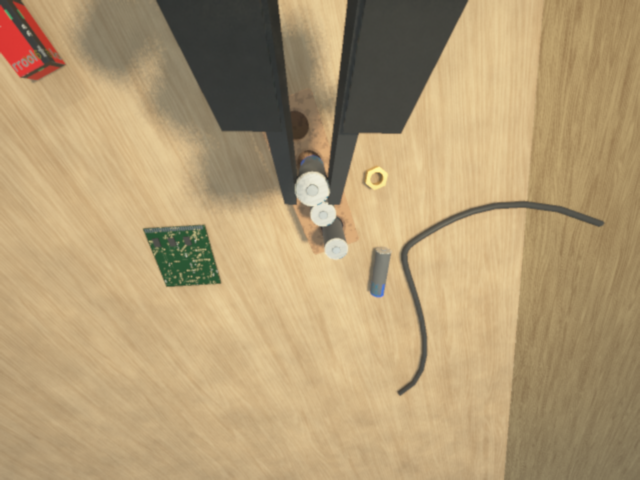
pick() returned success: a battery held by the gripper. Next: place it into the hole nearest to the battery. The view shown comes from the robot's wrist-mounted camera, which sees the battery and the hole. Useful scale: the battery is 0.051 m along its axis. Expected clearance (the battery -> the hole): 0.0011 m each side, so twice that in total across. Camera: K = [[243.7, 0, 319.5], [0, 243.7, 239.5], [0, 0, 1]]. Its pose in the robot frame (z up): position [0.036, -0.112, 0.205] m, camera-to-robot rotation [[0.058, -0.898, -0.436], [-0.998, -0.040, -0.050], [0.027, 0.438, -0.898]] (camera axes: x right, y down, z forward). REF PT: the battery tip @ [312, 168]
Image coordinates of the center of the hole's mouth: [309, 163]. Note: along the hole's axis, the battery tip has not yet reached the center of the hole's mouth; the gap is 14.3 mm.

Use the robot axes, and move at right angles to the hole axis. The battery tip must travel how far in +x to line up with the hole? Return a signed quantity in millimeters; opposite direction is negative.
0.1

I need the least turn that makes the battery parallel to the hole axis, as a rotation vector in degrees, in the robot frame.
[0, 0, 0]

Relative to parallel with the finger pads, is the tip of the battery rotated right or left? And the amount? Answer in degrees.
0°

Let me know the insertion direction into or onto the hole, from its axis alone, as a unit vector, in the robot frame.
[0.00, 0.00, -1.00]

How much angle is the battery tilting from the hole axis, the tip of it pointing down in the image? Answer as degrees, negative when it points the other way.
0
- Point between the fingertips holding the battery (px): [312, 191]
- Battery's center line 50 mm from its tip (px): [312, 189]
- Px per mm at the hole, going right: 1.6
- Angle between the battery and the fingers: 42°
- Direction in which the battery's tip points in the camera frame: [-0.03, -0.44, 0.90]
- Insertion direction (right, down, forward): [-0.03, -0.44, 0.90]
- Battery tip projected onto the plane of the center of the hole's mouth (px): [312, 164]
